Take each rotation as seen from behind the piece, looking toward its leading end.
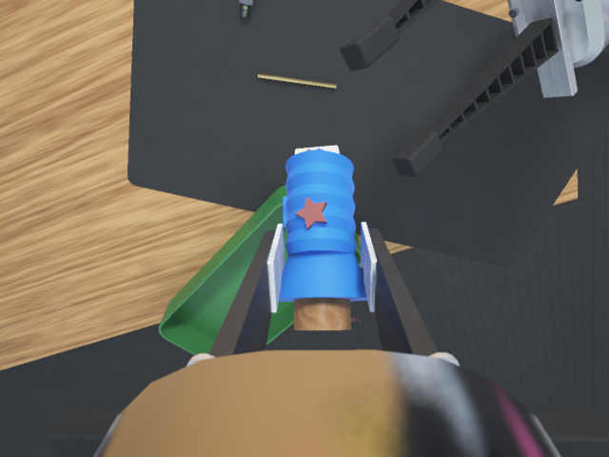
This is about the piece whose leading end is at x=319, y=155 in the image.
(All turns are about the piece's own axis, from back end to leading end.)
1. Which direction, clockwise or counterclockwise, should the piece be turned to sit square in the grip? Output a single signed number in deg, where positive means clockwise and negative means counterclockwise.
8

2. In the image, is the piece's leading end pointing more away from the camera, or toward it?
away

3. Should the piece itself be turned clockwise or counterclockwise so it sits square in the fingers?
clockwise
